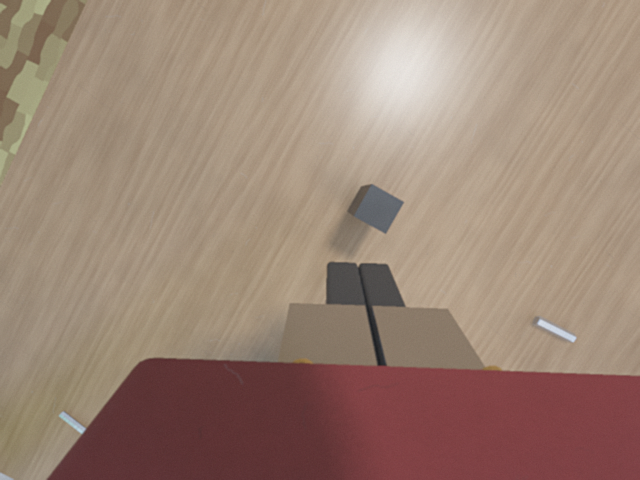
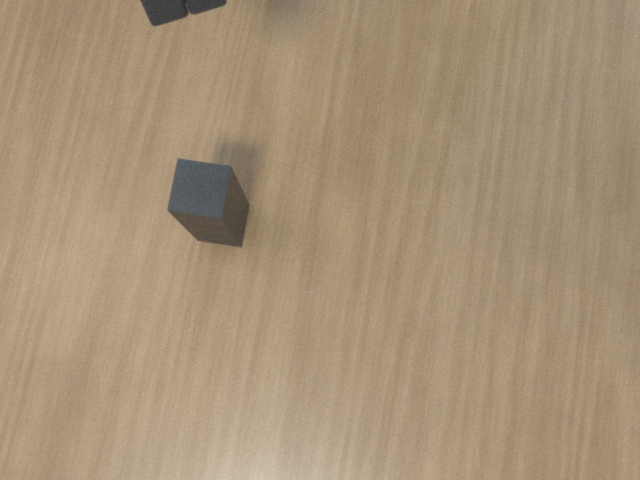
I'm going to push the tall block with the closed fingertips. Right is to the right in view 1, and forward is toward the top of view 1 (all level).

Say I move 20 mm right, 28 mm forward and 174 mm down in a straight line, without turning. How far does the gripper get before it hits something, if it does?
About 113 mm
